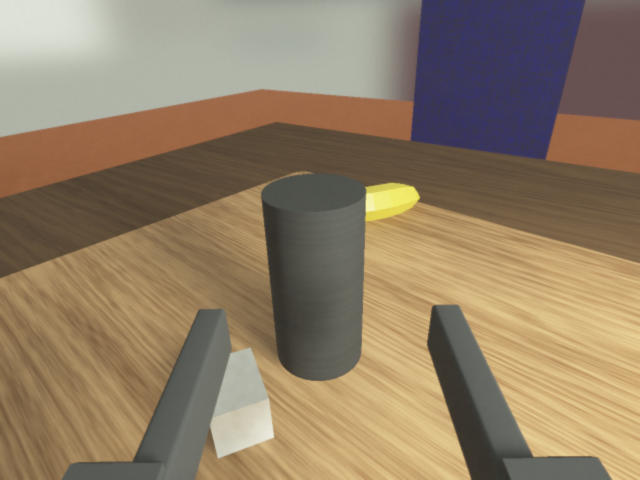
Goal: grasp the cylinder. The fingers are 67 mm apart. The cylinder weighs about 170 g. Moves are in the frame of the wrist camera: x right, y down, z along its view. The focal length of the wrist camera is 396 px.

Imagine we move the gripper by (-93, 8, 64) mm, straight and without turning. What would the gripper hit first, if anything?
Nothing
